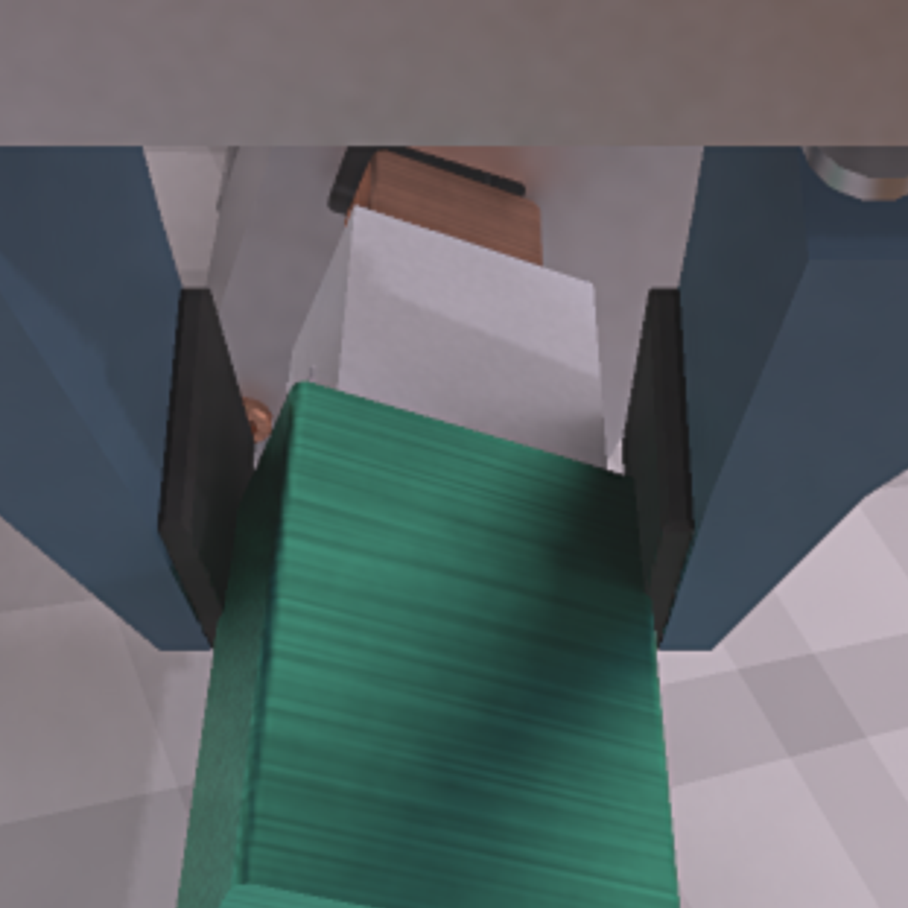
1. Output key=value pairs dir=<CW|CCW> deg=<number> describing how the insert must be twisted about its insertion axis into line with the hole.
dir=CCW deg=2
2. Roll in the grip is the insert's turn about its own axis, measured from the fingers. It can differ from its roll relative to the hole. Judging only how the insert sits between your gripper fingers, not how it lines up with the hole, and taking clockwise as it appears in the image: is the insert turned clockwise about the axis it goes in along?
Yes
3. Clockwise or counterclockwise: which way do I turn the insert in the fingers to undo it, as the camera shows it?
counterclockwise
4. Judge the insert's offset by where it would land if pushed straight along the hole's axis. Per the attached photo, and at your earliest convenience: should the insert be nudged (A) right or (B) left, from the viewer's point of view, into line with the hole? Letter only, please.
B
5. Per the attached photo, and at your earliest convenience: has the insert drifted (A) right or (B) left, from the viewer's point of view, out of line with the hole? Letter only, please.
A
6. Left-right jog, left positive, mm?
1.5 mm
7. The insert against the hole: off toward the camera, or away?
away
